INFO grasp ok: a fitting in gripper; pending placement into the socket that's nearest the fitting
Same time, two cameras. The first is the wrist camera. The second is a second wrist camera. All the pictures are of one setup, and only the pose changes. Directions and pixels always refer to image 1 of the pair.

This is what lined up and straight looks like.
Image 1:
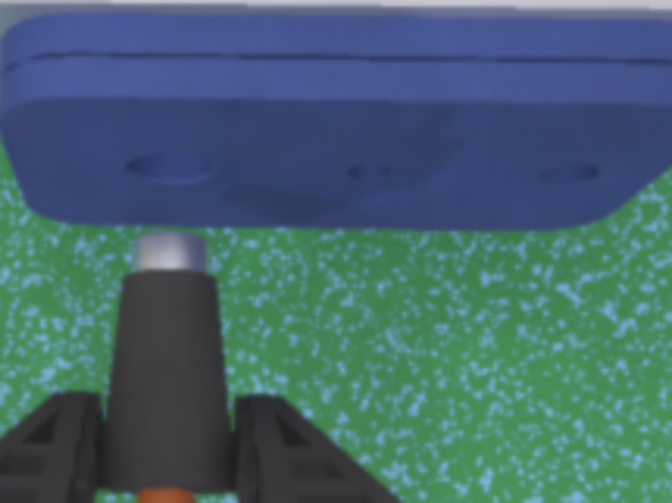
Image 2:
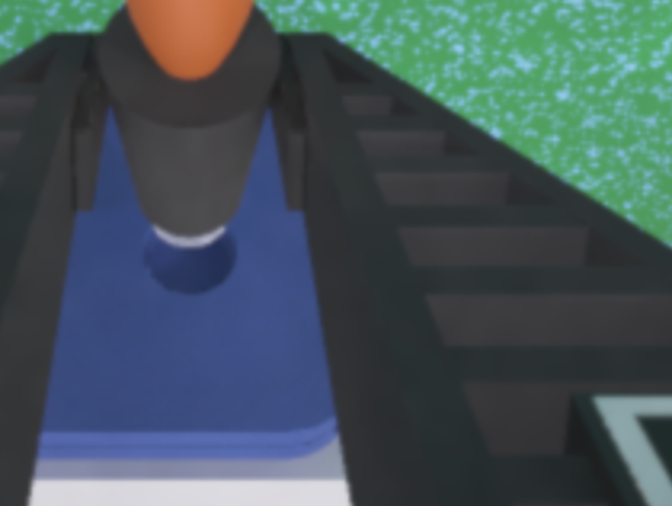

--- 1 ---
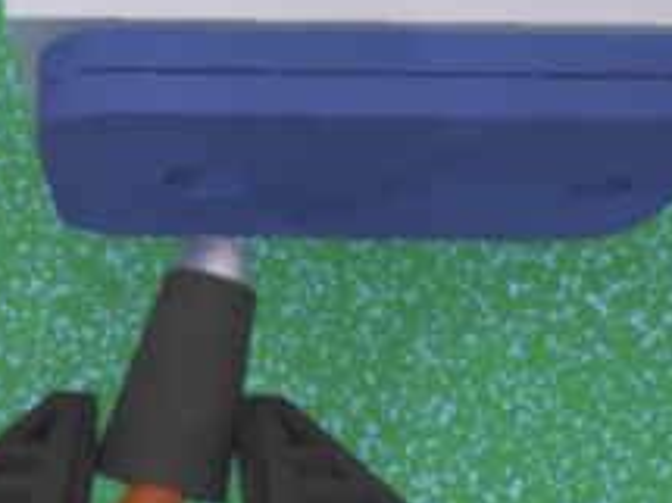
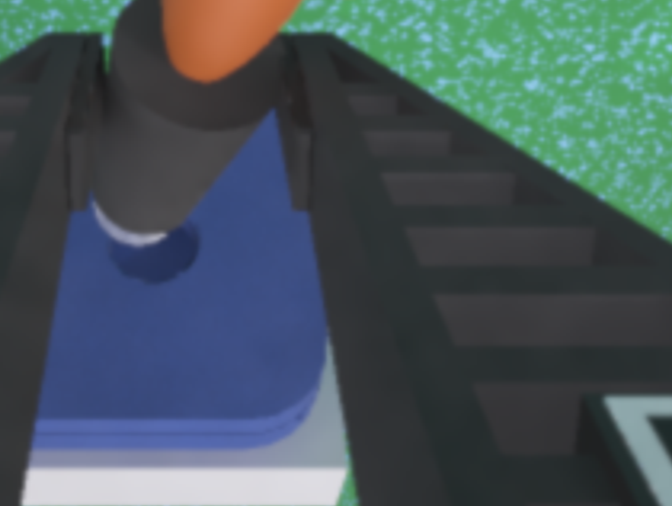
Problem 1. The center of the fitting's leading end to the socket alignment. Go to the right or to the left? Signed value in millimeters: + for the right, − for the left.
-2
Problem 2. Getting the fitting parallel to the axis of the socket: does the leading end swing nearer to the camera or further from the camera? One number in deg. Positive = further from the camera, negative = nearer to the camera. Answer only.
-0.8
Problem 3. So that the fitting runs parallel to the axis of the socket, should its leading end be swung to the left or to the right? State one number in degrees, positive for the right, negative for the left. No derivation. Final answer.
-13.8
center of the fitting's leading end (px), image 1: (221, 246)
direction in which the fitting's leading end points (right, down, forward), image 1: [0.25, -0.96, 0.14]

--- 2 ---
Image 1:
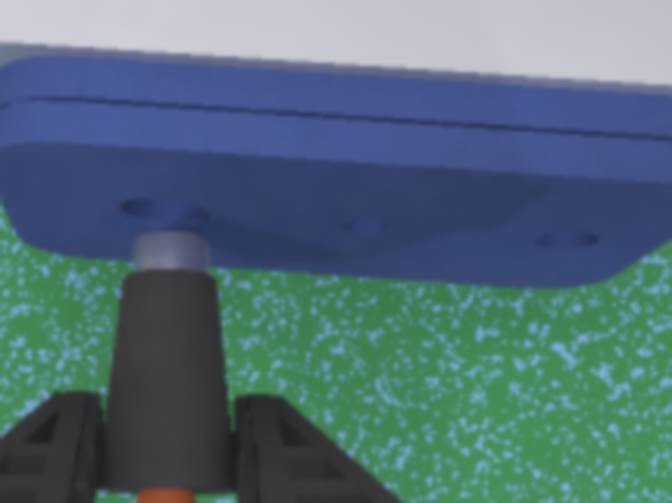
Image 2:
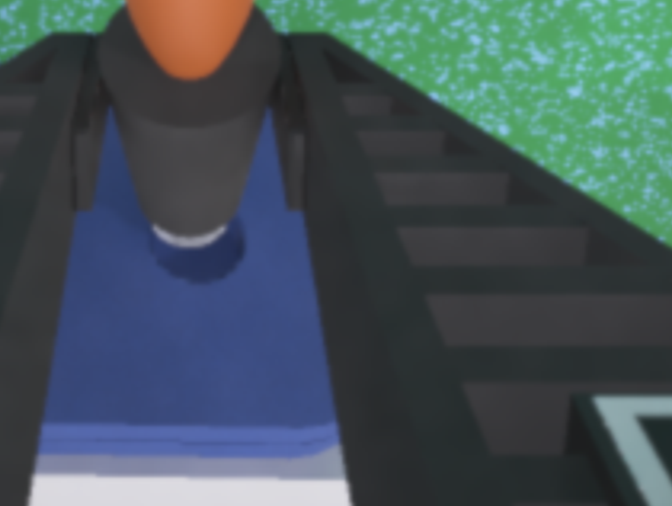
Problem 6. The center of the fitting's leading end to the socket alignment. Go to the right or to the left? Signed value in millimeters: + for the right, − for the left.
-1
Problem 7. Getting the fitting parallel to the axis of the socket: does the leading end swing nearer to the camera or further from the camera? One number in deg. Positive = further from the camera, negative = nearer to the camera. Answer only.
-0.4
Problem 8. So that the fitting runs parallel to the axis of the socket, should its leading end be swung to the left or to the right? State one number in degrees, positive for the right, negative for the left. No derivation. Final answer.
3.2
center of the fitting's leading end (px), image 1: (170, 241)
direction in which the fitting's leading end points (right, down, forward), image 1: [0.02, -0.99, 0.14]
